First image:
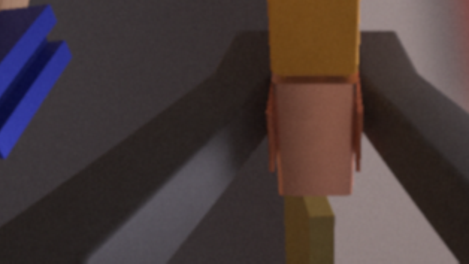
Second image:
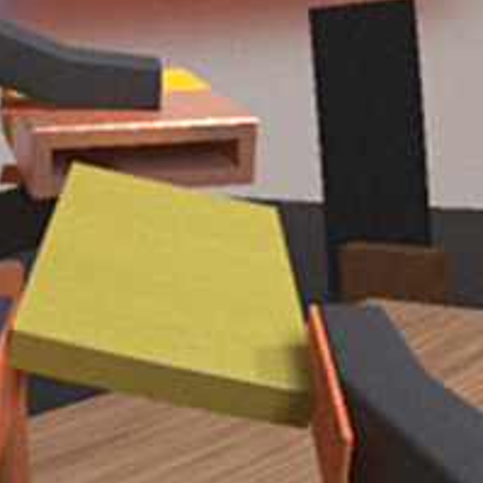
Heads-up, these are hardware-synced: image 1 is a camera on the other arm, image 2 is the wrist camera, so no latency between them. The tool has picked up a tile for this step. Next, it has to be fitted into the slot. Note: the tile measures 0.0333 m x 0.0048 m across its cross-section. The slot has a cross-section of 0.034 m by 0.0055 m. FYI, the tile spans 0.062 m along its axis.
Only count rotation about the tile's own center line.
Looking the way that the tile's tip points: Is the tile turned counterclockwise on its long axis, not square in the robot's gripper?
no
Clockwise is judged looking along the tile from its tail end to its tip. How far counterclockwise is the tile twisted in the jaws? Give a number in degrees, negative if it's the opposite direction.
-11.8
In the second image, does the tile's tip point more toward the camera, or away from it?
away
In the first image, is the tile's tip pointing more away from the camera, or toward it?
toward
